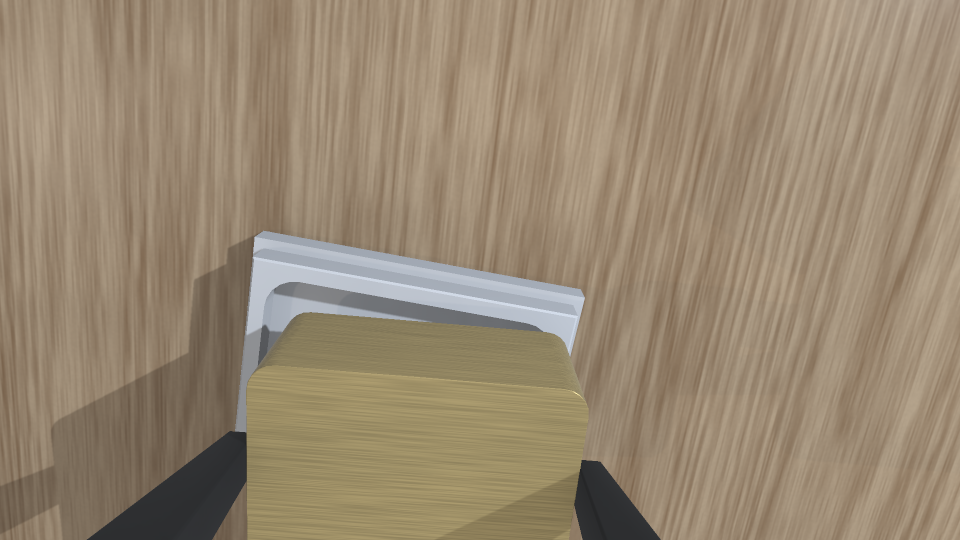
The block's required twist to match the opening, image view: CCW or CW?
CW
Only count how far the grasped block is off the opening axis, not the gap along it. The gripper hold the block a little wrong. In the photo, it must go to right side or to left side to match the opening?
Left side
